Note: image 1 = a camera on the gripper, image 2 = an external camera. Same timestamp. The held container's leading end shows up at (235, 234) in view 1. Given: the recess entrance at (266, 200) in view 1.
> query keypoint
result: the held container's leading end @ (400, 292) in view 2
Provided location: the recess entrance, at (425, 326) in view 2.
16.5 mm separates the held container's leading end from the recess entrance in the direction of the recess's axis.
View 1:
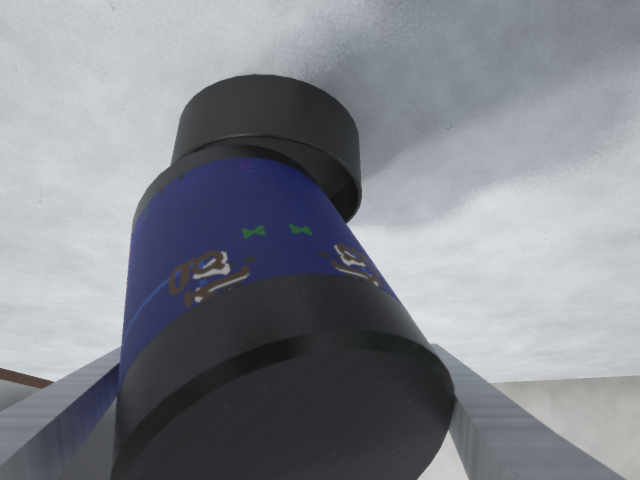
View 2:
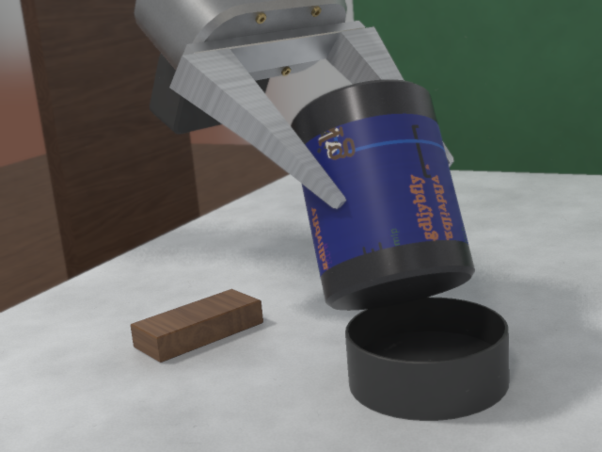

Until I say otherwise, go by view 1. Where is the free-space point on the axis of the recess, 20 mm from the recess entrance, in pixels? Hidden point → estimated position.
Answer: (262, 251)
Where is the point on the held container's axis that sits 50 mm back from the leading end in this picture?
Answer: (268, 347)
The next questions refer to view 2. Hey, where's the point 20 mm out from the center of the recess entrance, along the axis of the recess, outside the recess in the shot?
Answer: (423, 280)
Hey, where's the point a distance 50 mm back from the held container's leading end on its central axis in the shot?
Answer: (374, 176)
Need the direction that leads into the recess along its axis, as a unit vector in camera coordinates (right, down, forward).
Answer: [0.08, 0.96, 0.28]
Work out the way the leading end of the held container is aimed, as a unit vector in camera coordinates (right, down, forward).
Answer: [0.19, 0.94, -0.27]
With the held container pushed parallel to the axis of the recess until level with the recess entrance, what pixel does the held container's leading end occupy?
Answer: (402, 330)
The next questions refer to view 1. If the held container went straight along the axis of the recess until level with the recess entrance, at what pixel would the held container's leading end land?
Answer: (240, 191)
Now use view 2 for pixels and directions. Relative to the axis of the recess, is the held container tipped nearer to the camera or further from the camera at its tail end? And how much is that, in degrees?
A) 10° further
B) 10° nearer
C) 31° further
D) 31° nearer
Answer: C
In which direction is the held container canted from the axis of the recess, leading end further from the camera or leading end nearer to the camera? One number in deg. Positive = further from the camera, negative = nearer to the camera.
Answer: -31
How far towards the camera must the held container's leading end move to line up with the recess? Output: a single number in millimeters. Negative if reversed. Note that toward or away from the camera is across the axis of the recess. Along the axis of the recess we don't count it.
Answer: -3.2
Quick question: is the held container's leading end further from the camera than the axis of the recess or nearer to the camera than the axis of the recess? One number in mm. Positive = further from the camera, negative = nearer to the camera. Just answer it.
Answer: -3.2
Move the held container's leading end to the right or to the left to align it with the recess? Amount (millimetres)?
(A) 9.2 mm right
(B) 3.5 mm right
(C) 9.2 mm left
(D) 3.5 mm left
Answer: A
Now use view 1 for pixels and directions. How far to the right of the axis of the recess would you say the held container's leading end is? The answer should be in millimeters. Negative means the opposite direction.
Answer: -9.0
